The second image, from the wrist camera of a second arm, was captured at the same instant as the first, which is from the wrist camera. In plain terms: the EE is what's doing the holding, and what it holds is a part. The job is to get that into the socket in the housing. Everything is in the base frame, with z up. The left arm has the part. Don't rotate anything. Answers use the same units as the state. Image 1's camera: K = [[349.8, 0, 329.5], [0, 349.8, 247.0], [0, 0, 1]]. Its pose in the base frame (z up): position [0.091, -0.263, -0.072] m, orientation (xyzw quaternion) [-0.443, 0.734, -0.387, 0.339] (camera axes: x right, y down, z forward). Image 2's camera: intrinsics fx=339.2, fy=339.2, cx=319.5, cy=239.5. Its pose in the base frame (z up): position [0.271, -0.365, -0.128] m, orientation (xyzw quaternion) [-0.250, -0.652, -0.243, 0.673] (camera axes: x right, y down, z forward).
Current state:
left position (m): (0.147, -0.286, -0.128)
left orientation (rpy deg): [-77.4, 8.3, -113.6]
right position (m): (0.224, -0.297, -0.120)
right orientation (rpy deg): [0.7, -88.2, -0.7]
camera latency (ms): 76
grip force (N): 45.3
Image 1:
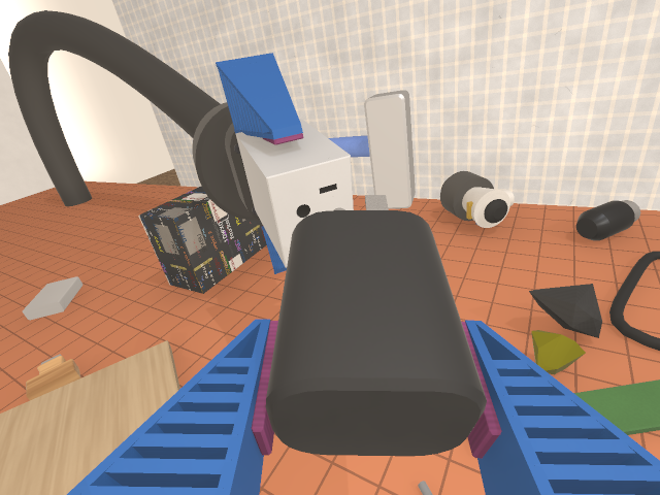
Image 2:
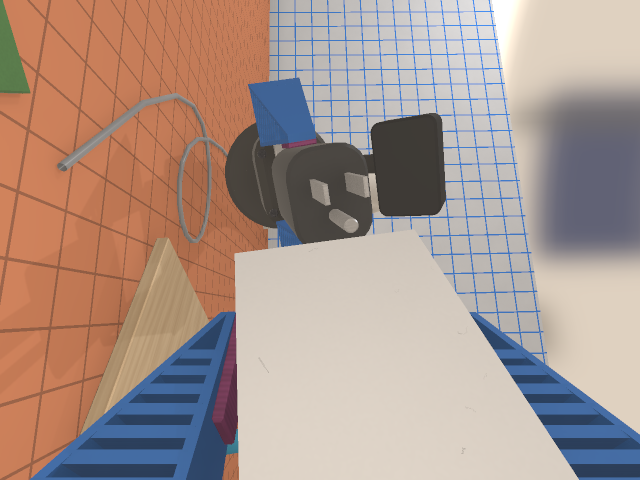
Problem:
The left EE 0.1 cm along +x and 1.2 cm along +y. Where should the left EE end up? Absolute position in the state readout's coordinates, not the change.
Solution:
(0.148, -0.274, -0.128)

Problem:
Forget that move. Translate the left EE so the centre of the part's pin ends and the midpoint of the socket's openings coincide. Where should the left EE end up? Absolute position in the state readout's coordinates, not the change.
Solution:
(0.173, -0.281, -0.133)
